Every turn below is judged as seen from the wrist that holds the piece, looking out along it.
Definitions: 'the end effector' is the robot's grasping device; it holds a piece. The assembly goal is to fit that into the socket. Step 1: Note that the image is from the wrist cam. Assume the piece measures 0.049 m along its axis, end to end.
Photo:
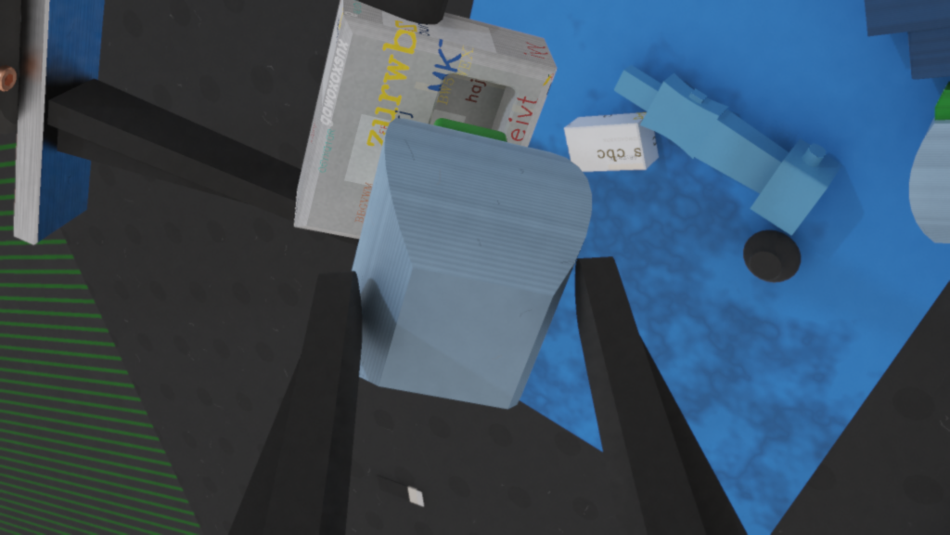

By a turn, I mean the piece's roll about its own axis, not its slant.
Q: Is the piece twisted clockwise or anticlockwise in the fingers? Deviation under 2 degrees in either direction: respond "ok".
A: clockwise
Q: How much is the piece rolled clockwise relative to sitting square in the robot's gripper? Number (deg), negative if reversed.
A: +18
